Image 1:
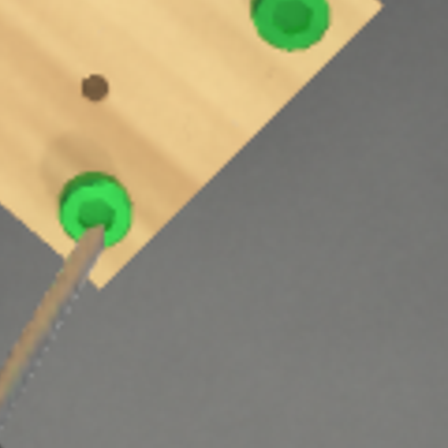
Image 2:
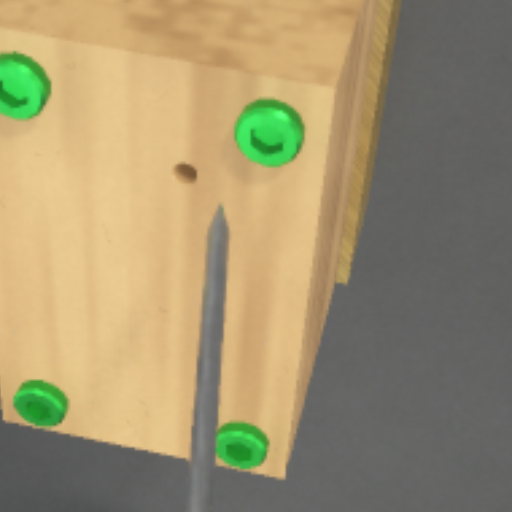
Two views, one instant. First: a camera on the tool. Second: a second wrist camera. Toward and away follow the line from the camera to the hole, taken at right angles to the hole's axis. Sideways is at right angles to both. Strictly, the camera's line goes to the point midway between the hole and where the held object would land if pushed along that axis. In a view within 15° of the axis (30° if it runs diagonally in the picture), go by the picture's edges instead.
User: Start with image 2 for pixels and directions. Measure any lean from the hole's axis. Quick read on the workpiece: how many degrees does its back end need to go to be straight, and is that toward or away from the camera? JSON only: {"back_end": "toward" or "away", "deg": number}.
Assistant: {"back_end": "toward", "deg": 10}

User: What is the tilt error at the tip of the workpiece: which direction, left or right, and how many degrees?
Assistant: Left, 14°

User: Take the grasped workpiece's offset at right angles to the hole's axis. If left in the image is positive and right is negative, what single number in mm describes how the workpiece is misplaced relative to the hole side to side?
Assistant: -4 mm

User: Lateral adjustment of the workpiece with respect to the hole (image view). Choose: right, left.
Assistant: Left

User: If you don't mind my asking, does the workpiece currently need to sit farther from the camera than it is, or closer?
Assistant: farther

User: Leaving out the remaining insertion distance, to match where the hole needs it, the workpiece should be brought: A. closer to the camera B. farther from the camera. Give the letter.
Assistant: B

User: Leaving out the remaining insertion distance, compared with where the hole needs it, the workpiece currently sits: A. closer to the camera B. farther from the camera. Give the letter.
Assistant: A
